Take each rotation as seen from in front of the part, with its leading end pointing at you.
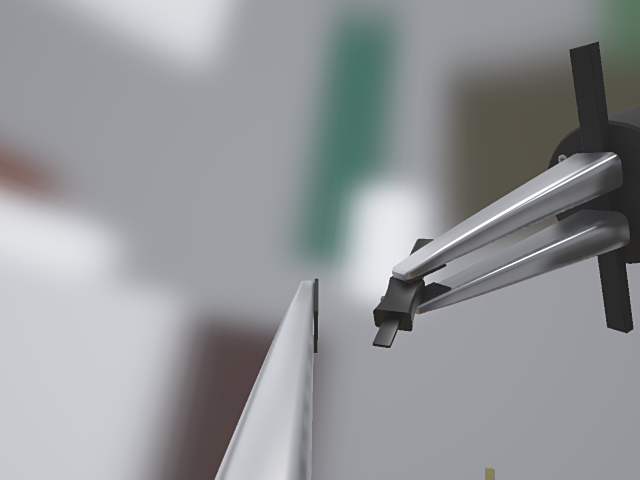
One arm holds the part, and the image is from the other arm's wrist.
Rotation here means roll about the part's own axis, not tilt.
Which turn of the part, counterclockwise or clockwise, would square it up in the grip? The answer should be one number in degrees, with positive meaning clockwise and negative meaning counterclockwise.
-10

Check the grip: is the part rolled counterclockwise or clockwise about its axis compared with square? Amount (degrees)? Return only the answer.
10 deg clockwise
